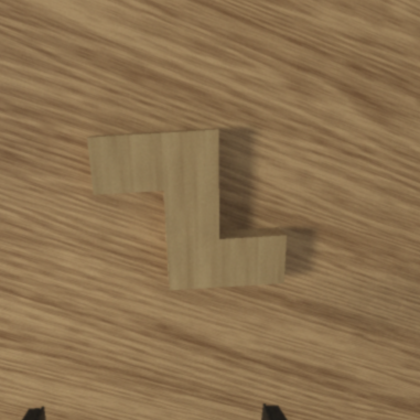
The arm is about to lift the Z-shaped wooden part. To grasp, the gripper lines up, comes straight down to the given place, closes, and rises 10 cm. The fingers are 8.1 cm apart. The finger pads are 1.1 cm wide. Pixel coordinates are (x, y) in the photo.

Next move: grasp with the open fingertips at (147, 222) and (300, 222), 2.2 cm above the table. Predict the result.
The fingers miss it, and close on air.
